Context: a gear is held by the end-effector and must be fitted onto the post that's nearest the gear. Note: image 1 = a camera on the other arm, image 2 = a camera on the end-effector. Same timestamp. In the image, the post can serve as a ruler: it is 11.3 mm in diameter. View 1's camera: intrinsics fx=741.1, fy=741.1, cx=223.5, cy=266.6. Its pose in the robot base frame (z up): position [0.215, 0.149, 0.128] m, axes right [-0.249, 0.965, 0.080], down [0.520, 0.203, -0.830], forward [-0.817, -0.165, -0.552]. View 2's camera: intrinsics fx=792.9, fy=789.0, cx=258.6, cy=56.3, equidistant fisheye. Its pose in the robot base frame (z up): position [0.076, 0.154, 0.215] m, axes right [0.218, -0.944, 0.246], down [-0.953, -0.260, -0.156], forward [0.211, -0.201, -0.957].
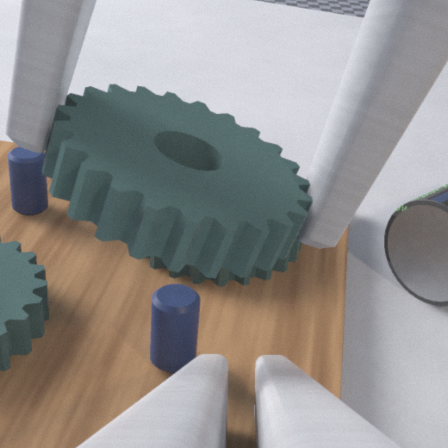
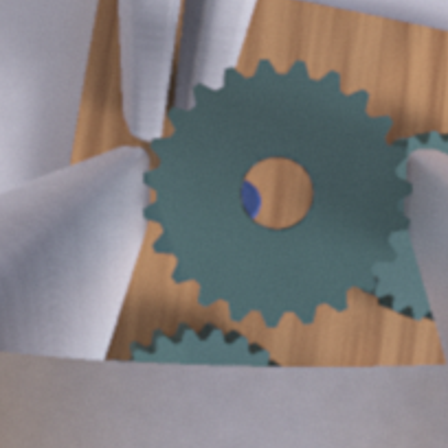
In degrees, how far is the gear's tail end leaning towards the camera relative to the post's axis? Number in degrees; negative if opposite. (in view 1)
1
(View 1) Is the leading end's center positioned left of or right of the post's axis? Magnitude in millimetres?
1.9 mm left
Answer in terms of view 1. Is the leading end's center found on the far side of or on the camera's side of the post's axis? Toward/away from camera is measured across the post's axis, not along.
Camera's side
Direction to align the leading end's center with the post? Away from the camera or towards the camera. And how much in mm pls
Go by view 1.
2.4 mm away
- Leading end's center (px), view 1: (172, 195)
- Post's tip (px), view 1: (176, 295)
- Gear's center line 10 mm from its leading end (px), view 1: (187, 153)
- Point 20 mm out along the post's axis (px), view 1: (180, 219)
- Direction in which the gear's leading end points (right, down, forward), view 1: [-0.34, 0.77, 0.53]
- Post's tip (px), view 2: (239, 202)
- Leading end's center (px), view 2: (277, 193)
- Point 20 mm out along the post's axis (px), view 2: (260, 204)
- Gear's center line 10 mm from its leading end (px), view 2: (277, 193)
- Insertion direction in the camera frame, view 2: [-0.25, 0.16, 0.96]
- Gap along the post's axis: 27.2 mm
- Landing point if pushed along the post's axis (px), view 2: (247, 191)
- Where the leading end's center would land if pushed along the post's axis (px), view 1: (167, 300)
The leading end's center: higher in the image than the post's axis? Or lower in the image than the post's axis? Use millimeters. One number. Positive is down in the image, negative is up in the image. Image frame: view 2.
-2.5
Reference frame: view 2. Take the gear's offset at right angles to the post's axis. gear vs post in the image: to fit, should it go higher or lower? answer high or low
low
